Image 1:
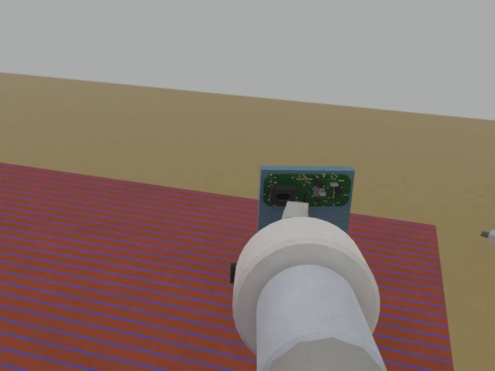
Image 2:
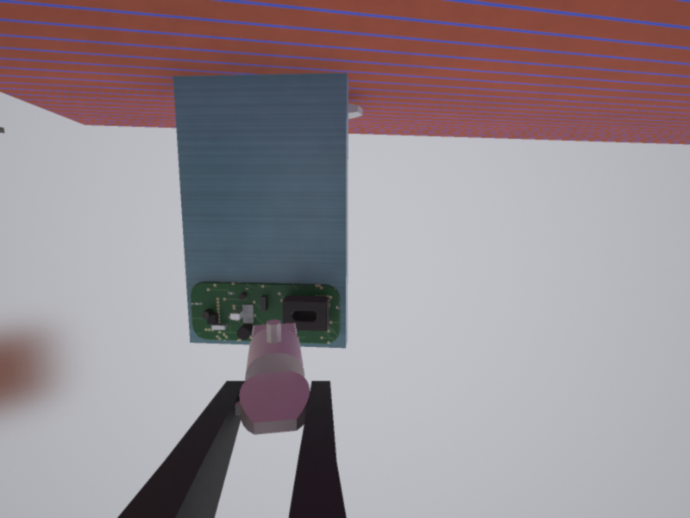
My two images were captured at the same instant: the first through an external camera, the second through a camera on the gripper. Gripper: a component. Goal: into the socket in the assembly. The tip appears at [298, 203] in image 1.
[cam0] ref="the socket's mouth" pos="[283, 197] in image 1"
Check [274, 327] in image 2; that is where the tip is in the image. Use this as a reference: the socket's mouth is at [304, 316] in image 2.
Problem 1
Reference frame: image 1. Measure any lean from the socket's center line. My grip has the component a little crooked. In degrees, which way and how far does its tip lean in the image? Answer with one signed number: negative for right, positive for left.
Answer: -13°

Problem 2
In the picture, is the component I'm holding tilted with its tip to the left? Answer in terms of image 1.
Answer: No

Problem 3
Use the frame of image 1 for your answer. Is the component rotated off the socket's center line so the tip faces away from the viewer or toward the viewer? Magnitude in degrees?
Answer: 7 degrees away

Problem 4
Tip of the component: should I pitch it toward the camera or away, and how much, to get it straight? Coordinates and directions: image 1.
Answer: Toward, 7°

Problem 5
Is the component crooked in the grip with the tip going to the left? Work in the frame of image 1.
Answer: No
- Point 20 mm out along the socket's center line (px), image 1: [286, 205]
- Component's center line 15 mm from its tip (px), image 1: [296, 210]
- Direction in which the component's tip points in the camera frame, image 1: [0.18, -0.34, 0.92]
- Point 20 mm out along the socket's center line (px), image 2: [296, 328]
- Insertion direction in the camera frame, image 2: [0.09, -0.17, 0.98]
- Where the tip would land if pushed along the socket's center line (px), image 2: [282, 317]
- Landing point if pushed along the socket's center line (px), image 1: [295, 196]
